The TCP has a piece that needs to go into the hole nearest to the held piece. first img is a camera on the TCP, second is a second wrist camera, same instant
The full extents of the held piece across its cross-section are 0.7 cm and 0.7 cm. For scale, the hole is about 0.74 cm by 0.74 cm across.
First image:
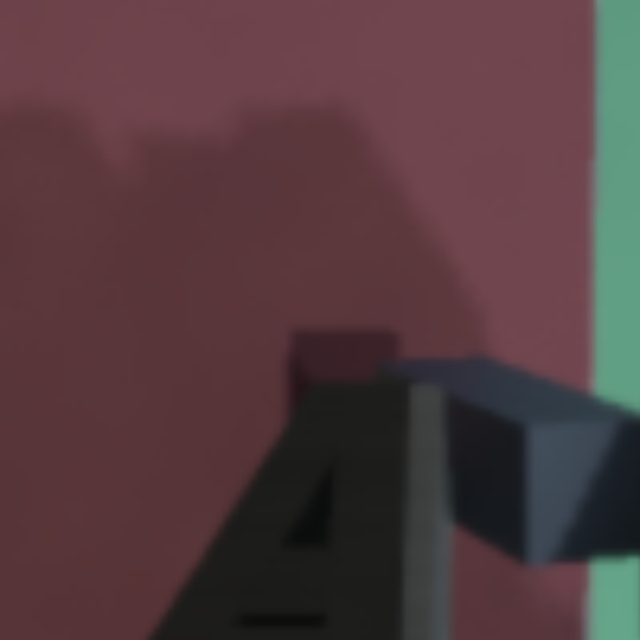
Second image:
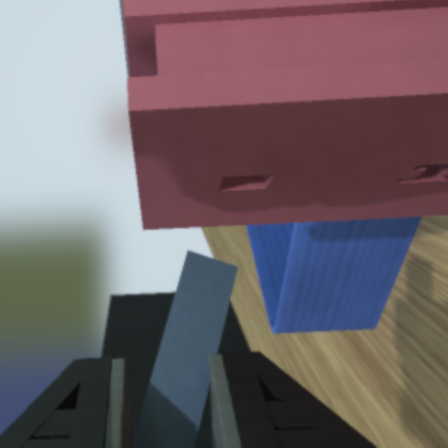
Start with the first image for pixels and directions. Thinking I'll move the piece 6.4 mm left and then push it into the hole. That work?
Not yet. Swing the piece's rear end 21° left, pivoting on its tip. Then make that move, and guide it straight in.
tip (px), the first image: x=430, y=416
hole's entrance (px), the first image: x=341, y=387
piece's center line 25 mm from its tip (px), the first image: x=586, y=489
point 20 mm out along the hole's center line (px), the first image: x=310, y=439
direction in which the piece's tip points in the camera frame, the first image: [-0.36, -0.05, 0.93]
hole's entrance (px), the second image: x=245, y=183
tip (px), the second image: x=210, y=262
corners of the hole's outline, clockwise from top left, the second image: x=223, y=177, x=274, y=174, x=265, y=188, x=218, y=191
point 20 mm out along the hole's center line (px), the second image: x=265, y=327
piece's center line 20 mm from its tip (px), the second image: x=169, y=417
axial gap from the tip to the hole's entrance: 11.2 mm
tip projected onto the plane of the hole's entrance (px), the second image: x=202, y=185
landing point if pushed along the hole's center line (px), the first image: x=439, y=388
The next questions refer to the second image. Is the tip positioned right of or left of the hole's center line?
left
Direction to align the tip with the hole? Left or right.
right
